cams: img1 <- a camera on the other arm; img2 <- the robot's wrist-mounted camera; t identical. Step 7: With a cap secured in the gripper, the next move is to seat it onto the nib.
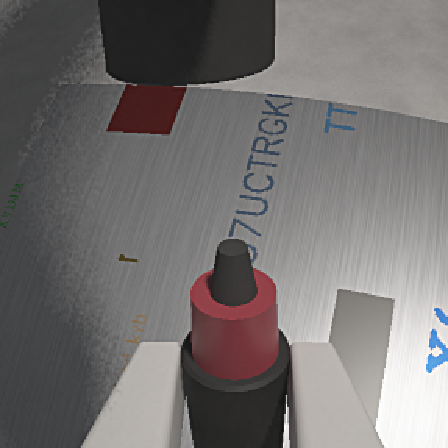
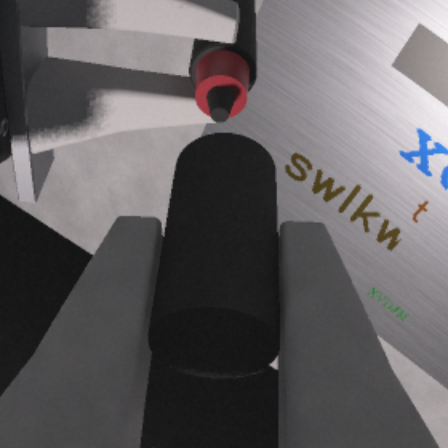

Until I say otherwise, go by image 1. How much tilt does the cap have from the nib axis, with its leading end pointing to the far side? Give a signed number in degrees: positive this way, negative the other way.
0
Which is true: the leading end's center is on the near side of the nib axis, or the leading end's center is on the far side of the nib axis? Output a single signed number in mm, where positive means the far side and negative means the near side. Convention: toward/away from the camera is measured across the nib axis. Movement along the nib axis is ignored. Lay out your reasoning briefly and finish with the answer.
Image 1: leading end at x=190, y=62, nib at x=232, y=247
Image 2: leading end at x=225, y=172, nib at x=219, y=115
Let g be the gap along the axis, d the offset away from image 1's camera, and s the offset to the right in image 1
s ≈ -4.0 mm
In image 1 it looks 20.5 mm out along the axis: 0.82 g + 0.56 d + 0.02 s = 20.5
In image 2 it looks 1.9 mm across the axis (right is positive): 1.0 d = 1.9
Solving: g = 23.8 mm, d = 1.9 mm
So: +1.9
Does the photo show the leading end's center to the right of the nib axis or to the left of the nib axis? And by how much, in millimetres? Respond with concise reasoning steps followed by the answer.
Leading end at x=190, y=62, nib at x=232, y=247
Gap along the axis ≈ 23.7 mm
Pushed straight on, it lands at x=200, y=240
Its miss has a component of 31.4 px left
Scale that way ≈ 7.82 px/mm
Offset = 31.4 / 7.82 = 4.0 mm
So: left, 4.0 mm
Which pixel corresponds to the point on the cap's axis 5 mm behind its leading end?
x=187, y=18
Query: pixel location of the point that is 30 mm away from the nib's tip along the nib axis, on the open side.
x=227, y=7
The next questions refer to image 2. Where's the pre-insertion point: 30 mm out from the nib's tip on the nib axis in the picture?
x=212, y=212
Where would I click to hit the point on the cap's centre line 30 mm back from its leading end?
x=216, y=310
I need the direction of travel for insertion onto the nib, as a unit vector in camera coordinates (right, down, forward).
[0.06, -0.75, 0.66]
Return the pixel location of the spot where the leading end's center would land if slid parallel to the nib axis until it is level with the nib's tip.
x=229, y=100
